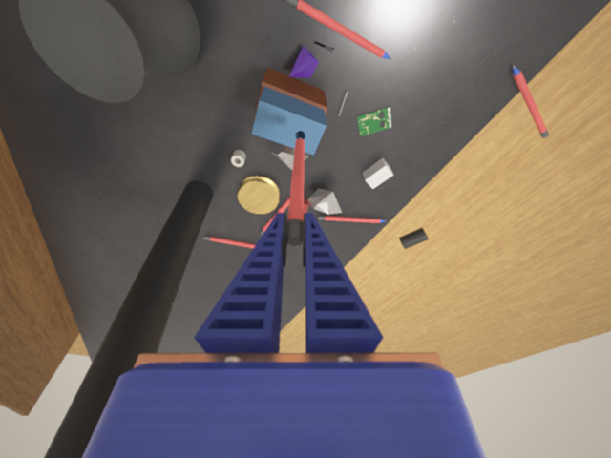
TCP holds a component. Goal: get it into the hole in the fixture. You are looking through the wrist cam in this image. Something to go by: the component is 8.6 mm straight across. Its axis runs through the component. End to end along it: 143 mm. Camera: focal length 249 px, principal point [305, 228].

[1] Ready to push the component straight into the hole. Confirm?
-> No. Swing the component's rear end 4.8° away from the viewer, pivoting on its leading end. Shift the component 16.5 mm away from the viewer. Then guide it straight in.
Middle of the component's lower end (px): [300, 137]
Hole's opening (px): [300, 135]
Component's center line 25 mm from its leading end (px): [299, 148]
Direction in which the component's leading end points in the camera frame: [0.01, -0.65, 0.76]
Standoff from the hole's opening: 39.7 mm
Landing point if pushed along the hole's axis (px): [300, 120]
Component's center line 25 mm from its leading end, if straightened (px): [299, 150]
